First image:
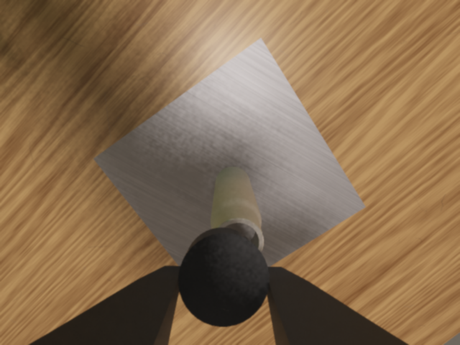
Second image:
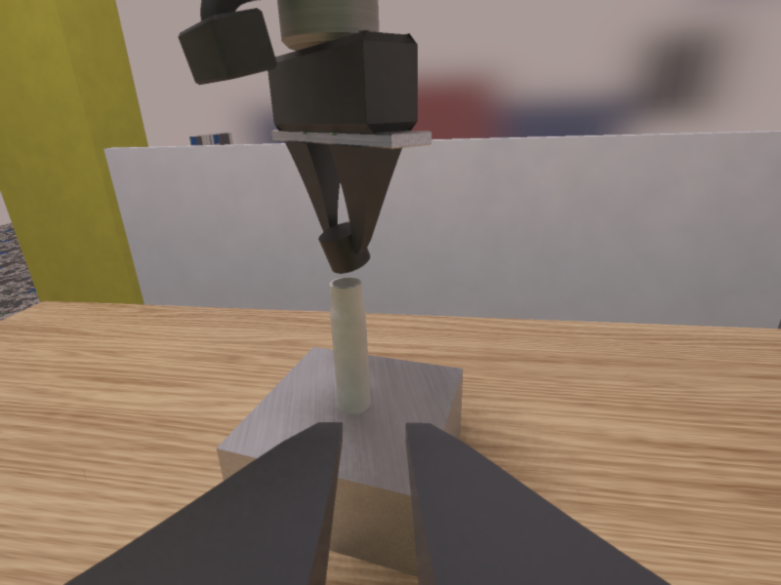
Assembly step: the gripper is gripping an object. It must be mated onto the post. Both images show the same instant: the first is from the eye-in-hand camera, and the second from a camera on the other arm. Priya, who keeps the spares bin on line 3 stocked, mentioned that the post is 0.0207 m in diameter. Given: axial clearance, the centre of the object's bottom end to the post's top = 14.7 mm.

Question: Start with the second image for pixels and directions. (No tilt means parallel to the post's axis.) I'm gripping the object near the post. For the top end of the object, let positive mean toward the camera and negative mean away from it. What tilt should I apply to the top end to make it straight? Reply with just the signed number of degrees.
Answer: -7
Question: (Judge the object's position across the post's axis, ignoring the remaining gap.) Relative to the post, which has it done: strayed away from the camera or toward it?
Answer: toward
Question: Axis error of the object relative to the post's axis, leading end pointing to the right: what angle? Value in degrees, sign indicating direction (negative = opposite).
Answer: 17
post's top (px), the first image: [237, 242]
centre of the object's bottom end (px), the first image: [221, 264]
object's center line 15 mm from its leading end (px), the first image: [223, 273]
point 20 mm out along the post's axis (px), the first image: [240, 268]
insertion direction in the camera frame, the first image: [-0.01, -0.22, 0.98]
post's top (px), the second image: [345, 282]
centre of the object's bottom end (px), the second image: [351, 262]
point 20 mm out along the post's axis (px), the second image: [343, 252]
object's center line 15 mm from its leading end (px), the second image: [342, 241]
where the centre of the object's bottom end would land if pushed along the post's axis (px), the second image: [352, 284]
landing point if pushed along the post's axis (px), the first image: [222, 245]
